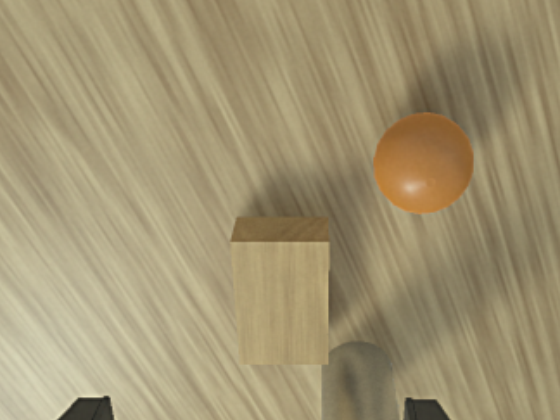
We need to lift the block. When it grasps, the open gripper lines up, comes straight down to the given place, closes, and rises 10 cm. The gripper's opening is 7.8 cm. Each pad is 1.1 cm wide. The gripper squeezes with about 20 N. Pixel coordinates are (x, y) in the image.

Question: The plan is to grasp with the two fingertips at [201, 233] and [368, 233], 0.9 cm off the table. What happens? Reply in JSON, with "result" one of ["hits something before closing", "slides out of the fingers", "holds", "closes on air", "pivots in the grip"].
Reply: {"result": "holds"}
